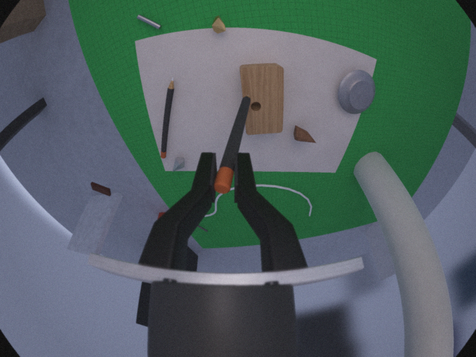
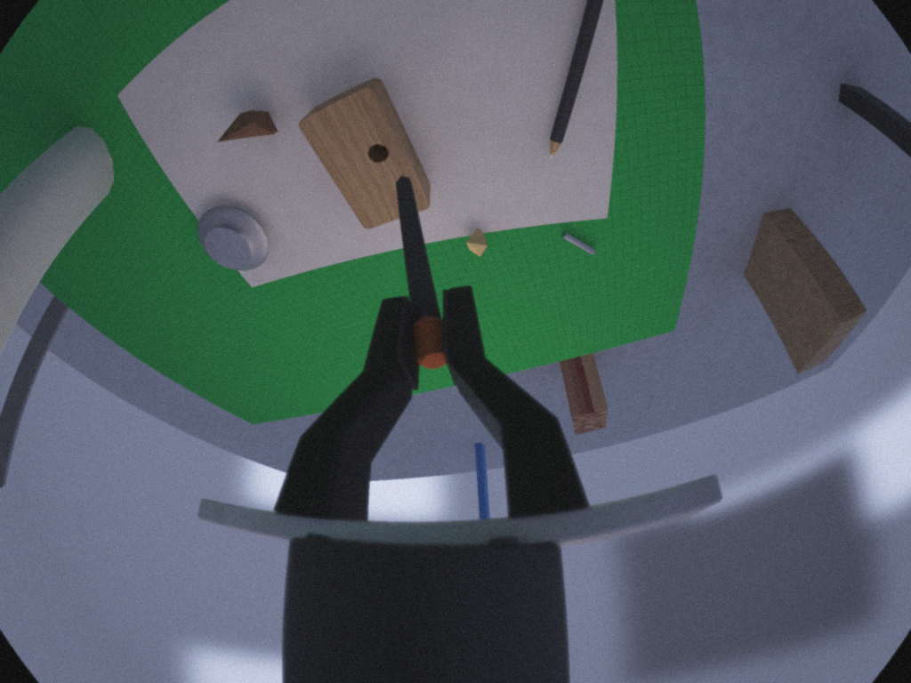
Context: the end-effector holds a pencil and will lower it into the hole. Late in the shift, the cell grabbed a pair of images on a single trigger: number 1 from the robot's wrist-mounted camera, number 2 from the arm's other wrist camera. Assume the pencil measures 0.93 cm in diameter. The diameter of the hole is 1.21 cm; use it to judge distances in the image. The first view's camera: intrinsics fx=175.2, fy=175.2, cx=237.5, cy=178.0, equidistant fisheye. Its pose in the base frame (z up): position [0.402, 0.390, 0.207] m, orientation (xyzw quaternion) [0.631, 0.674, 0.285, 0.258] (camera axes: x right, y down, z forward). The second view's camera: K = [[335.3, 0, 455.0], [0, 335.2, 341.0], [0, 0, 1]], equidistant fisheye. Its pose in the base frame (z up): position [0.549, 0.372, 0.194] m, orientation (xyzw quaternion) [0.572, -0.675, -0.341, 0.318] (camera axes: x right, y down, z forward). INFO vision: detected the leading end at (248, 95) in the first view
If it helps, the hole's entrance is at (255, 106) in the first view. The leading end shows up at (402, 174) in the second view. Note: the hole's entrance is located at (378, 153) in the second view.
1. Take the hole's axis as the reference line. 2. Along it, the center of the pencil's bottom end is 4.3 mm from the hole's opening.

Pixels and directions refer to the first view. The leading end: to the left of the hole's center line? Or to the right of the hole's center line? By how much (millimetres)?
left, 5.8 mm
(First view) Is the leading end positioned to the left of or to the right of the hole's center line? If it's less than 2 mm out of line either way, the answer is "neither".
left
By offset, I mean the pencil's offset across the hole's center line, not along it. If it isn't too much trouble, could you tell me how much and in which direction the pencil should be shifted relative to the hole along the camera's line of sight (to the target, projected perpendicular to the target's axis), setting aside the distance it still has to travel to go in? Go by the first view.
17.6 mm away from the camera
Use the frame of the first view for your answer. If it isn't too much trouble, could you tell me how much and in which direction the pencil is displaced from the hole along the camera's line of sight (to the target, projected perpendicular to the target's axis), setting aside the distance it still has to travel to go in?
17.6 mm toward the camera
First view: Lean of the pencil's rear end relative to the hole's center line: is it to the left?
yes
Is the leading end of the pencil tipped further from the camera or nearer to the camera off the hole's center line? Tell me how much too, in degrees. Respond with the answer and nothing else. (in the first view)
0°
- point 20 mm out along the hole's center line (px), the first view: (257, 113)
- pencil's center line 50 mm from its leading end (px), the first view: (242, 114)
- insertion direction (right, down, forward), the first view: [-0.01, -0.71, 0.70]
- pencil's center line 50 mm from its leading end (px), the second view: (408, 213)
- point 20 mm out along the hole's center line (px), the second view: (372, 168)
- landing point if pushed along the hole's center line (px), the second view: (403, 171)
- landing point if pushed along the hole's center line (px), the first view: (247, 94)
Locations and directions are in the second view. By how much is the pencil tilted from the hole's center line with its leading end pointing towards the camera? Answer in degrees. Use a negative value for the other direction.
-7
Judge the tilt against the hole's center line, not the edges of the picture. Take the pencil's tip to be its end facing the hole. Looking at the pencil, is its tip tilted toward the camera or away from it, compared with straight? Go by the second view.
away
